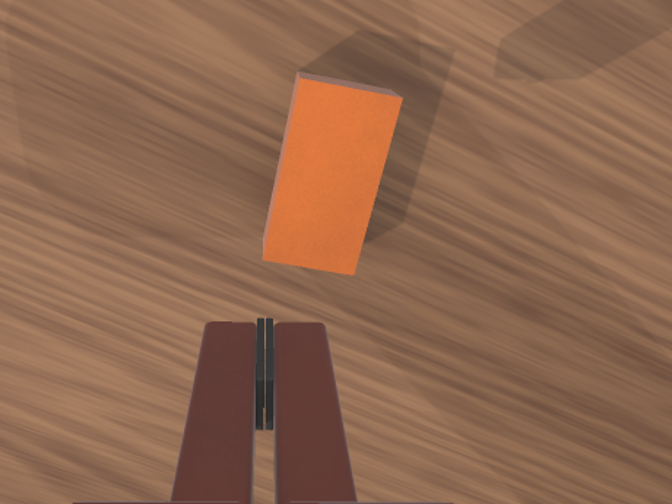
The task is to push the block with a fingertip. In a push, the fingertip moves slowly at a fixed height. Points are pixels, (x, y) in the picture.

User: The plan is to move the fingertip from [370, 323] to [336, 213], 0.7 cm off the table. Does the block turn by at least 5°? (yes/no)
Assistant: no

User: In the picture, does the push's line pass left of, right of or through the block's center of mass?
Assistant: Through it

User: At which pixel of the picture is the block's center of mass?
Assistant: [326, 175]
